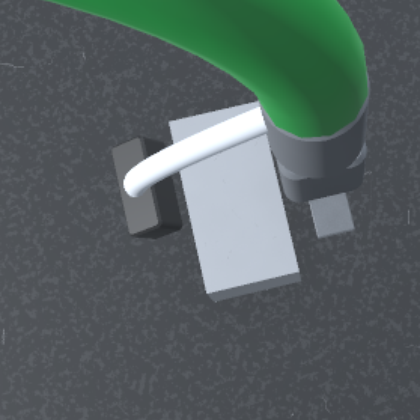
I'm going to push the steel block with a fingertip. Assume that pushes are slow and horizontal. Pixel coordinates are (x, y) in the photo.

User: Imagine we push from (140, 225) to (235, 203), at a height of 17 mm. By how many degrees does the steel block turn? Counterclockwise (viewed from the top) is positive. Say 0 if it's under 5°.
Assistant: 0
